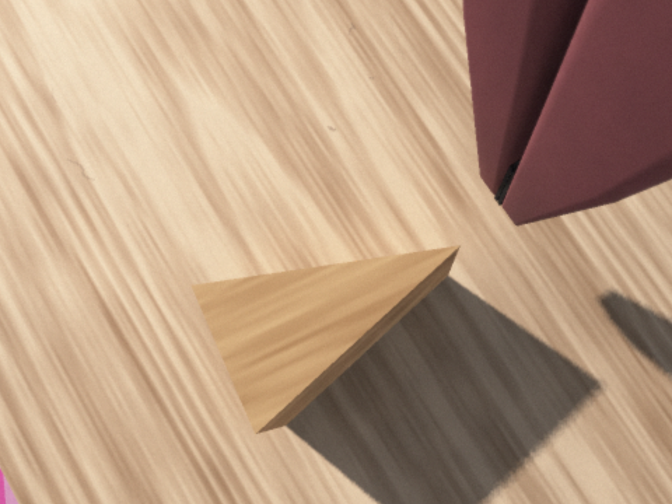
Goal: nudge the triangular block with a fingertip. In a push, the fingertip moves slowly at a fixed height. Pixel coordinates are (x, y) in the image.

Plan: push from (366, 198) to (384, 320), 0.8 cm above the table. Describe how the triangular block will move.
It slides, and turns clockwise by about 40° (seen from above).
